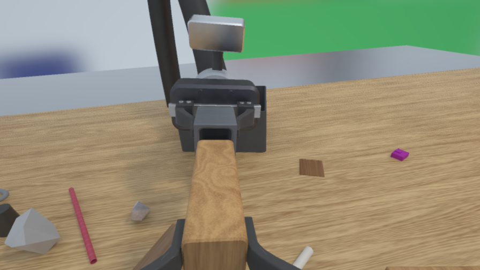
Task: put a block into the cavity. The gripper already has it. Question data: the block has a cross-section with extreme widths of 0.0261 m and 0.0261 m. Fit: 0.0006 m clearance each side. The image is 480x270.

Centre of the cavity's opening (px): (215, 143)
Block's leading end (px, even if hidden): (215, 155)
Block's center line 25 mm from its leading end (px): (215, 174)
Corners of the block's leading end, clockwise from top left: (198, 140), (232, 140), (231, 168), (199, 169)
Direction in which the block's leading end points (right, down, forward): [-0.10, -0.43, 0.90]
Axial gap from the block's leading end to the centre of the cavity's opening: 25.2 mm
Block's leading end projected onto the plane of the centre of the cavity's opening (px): (215, 140)
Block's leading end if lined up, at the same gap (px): (215, 159)
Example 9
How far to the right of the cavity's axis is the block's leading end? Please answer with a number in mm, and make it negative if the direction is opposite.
0.0
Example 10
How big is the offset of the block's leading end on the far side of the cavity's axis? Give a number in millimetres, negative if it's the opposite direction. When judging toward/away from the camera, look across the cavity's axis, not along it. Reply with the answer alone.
-3.6
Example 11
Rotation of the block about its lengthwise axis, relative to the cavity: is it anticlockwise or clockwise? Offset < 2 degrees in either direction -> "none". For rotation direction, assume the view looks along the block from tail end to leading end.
none
